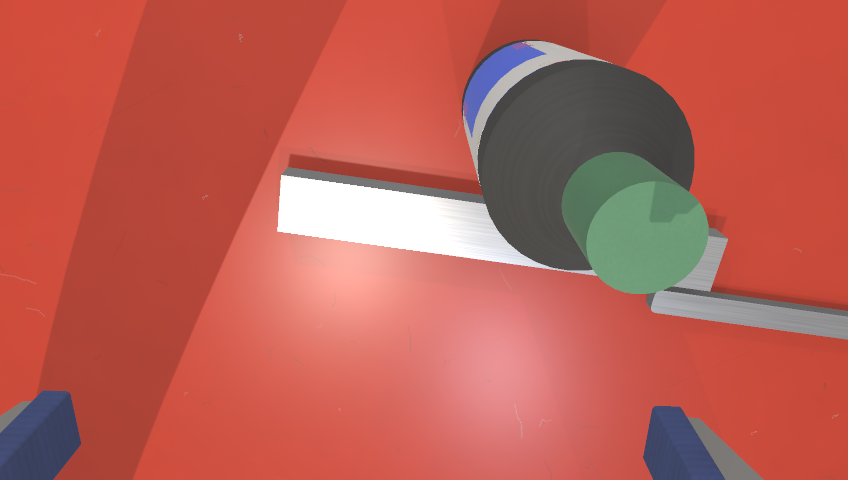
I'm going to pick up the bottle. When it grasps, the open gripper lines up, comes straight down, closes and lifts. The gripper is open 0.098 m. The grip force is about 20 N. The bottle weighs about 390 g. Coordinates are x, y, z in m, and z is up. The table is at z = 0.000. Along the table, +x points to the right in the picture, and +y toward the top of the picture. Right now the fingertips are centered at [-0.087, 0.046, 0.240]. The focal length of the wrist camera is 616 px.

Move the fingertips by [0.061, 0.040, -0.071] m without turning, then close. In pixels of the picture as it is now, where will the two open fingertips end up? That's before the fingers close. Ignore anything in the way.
[433, 112] and [818, 121]

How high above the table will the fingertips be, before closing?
0.169 m

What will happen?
The fingers miss it, and close on air.

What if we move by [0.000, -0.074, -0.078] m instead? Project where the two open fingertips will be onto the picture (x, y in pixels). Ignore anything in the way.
[247, 452] and [541, 460]

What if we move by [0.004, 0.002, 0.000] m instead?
[99, 410] and [672, 424]

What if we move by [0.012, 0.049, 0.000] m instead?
[87, 132] and [772, 149]

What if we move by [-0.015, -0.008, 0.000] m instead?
[1, 456] and [554, 470]
